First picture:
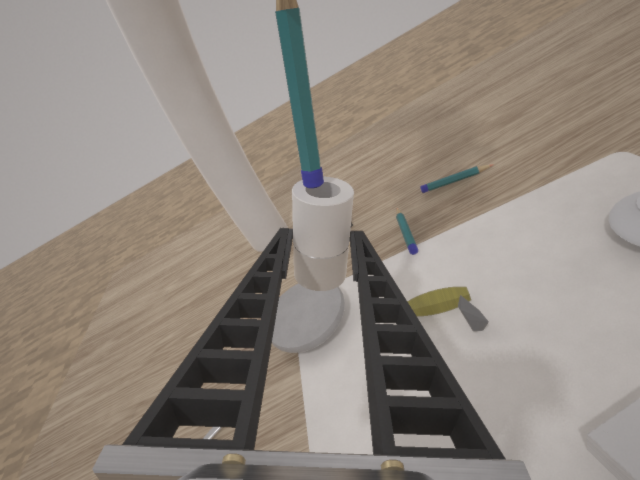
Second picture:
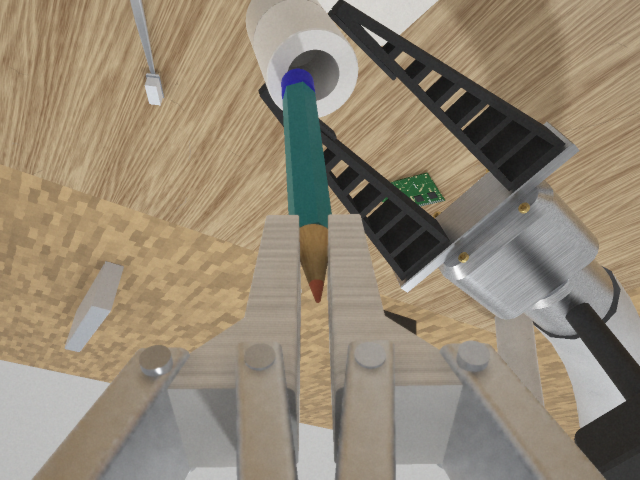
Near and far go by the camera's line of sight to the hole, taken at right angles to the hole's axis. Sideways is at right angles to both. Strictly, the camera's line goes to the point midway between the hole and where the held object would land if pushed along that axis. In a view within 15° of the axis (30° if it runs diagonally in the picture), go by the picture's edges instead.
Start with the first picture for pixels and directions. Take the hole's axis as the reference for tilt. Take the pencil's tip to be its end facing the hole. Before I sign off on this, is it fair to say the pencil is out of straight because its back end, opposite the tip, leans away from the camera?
Yes

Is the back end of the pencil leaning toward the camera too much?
No

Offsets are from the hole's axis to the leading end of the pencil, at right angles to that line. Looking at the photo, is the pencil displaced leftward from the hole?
Yes

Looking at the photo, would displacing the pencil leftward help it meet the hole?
No

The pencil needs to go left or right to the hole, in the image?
Right

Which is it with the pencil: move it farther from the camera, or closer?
Move it closer to the camera, 3.1 mm.

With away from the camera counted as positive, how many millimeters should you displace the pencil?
-3.1 mm

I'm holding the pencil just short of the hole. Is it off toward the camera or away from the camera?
It's off away from the camera.

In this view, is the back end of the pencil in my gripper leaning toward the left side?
Yes

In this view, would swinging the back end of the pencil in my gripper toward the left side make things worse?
Yes

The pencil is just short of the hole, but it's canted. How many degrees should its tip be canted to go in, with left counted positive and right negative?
+9°
